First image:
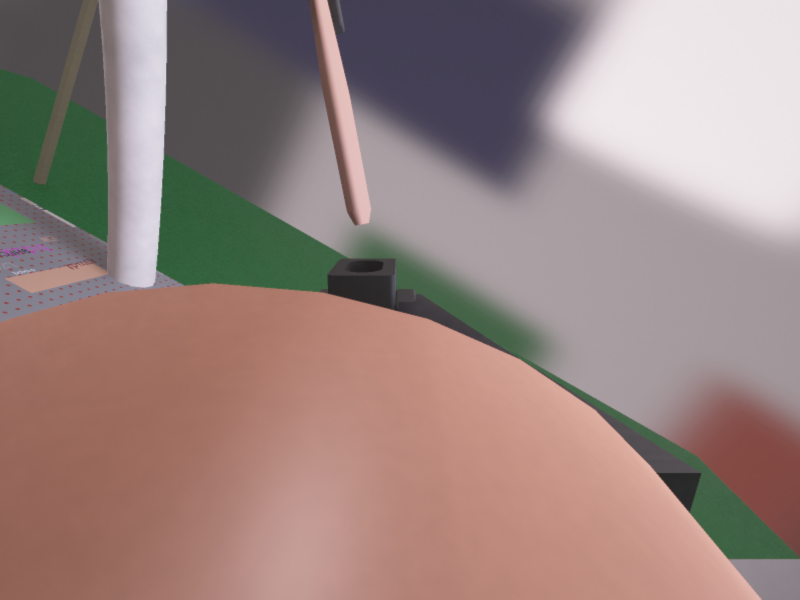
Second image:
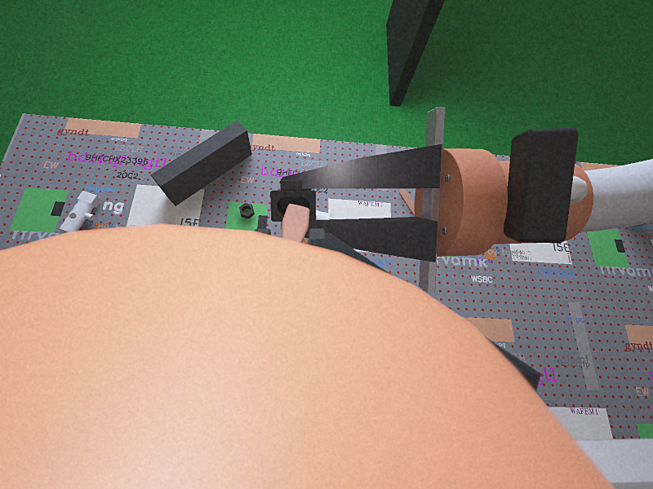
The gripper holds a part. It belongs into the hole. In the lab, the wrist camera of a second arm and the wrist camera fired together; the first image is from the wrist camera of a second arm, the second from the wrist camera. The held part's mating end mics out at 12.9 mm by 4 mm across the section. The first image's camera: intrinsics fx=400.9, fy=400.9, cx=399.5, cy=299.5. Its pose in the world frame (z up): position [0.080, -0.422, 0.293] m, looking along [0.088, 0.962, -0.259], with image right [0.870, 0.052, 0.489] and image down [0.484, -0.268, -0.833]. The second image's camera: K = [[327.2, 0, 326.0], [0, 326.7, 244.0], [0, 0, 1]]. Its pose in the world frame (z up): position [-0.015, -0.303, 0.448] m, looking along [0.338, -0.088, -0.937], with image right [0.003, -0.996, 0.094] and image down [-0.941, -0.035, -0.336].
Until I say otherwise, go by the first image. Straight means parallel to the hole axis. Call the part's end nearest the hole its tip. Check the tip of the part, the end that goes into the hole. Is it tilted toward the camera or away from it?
Toward the camera
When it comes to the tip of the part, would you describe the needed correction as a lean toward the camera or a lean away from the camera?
Away
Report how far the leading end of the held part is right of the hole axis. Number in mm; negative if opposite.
-1
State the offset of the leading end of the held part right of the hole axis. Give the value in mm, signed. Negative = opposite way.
-1
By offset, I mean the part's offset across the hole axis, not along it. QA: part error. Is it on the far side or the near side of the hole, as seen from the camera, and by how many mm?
Near side, 3 mm
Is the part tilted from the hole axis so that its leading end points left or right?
Right
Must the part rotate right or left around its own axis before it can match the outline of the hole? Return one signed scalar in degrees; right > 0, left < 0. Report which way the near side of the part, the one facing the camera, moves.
14
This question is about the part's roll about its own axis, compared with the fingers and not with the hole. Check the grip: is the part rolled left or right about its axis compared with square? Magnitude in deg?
Left, 14°
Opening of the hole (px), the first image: (364, 265)
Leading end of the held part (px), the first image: (362, 224)
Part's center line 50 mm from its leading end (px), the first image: (325, 37)
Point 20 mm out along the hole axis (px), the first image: (363, 200)
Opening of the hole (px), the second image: (293, 206)
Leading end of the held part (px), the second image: (298, 207)
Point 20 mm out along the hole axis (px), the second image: (292, 207)
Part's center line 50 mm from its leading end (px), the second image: (293, 234)
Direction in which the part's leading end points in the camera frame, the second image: [-0.03, -0.34, 0.94]
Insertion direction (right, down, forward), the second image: [-0.08, -0.17, 0.98]
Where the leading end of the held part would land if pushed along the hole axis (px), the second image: (299, 206)
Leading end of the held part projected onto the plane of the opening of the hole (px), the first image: (363, 268)
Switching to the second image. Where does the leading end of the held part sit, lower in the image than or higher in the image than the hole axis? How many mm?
0 mm
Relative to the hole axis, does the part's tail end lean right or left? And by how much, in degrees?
Left, 3°
